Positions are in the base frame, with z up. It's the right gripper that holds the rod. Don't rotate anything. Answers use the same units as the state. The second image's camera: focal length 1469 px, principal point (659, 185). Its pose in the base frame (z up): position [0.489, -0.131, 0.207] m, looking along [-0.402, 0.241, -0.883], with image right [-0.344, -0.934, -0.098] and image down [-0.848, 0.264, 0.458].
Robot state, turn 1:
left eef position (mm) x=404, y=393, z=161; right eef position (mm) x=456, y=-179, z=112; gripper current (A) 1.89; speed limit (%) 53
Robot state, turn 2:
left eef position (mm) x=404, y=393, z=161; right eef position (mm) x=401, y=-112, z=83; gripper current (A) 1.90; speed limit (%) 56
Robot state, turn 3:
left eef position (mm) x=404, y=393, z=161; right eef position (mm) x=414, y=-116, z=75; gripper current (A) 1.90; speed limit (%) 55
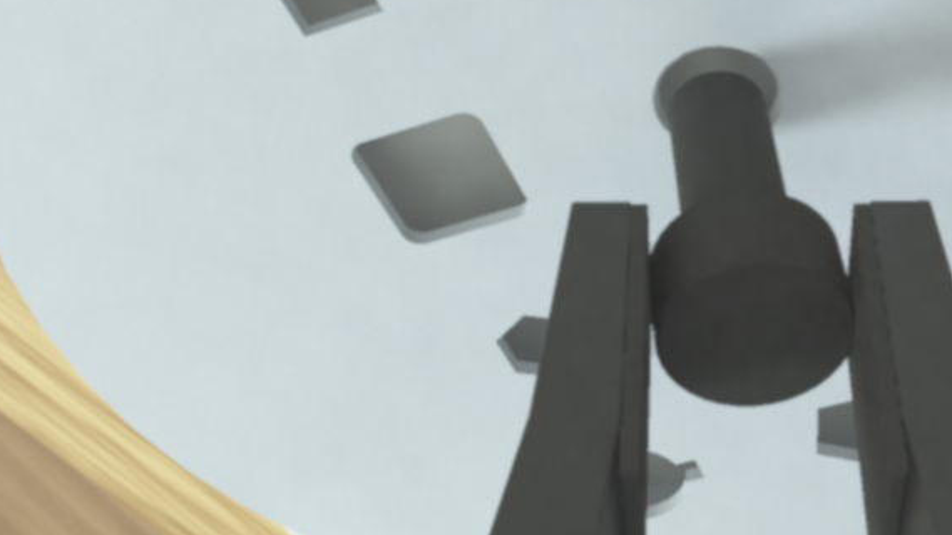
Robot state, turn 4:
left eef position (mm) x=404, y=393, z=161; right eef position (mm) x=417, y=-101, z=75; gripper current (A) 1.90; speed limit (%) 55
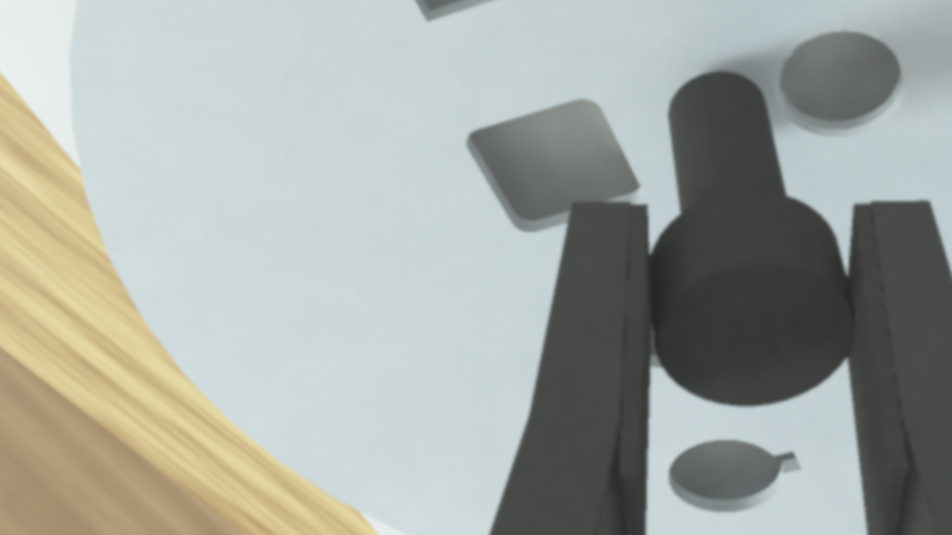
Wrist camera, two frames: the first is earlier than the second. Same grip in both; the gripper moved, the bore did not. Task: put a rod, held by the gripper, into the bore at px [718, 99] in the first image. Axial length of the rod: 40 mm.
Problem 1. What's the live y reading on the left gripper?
393 mm
